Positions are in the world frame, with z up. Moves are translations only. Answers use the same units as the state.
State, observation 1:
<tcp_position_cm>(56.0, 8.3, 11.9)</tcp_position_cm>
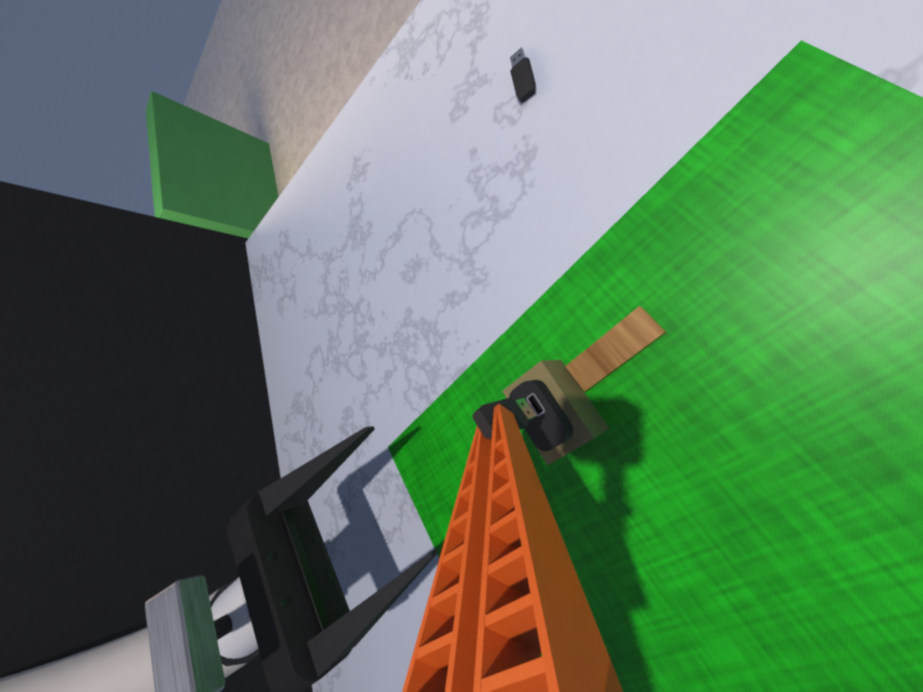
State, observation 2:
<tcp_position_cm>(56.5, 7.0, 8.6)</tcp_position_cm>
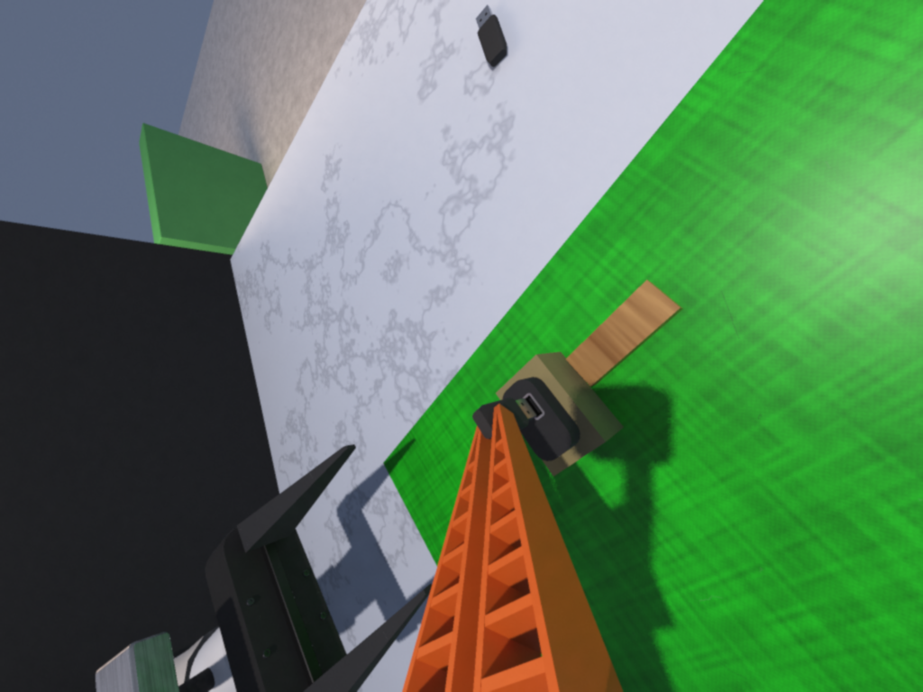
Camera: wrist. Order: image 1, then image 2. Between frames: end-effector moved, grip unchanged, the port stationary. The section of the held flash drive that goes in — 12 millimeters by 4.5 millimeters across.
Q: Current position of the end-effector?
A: (56.5, 7.0, 8.6)
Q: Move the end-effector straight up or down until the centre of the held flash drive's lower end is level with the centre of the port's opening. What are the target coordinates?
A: (56.5, 7.0, 8.0)
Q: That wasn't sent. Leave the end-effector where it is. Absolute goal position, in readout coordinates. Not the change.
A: (56.5, 7.0, 8.6)
